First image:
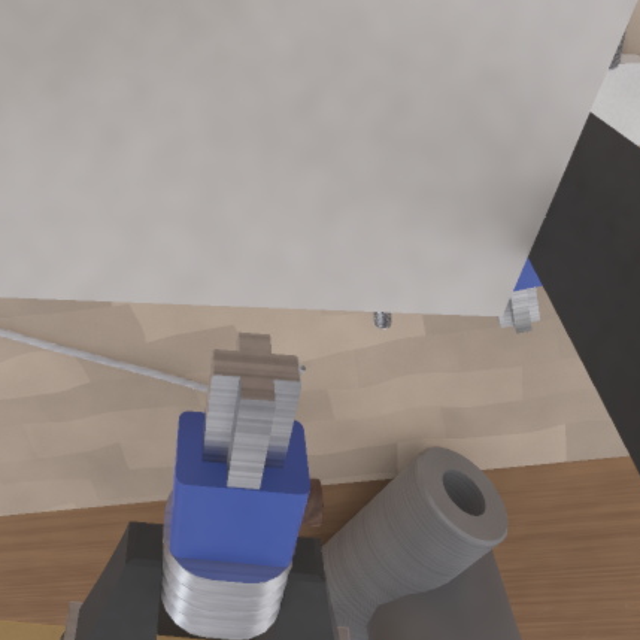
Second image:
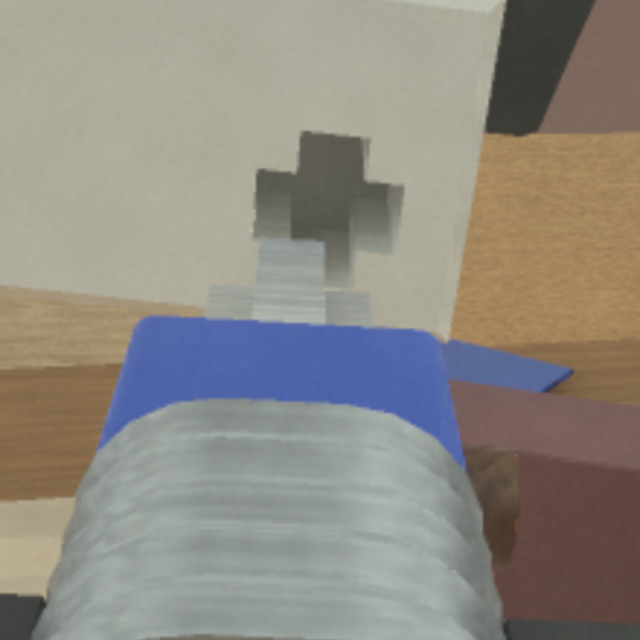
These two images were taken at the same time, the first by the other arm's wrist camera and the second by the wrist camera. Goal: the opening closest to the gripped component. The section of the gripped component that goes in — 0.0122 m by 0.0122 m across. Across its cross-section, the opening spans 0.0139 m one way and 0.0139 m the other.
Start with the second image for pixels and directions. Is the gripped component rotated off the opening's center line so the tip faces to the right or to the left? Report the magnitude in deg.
0°
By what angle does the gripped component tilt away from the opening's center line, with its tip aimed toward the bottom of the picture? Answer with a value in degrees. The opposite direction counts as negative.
0
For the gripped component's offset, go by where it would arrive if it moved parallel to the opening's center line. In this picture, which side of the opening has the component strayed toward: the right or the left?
It has strayed toward the left.
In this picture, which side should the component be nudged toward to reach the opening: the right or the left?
It should be nudged toward the right.
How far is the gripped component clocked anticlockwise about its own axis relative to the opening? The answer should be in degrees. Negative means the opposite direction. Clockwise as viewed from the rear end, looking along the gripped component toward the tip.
3
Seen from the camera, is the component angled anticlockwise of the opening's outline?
Yes
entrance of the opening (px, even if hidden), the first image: (313, 193)
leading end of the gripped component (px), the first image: (256, 365)
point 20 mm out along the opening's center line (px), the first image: (289, 316)
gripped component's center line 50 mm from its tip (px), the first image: (224, 553)
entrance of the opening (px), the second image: (327, 212)
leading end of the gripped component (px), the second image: (288, 317)
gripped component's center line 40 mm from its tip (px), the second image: (277, 564)
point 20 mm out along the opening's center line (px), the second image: (329, 279)
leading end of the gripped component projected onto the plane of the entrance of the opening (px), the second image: (293, 211)
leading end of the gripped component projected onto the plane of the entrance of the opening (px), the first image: (285, 191)
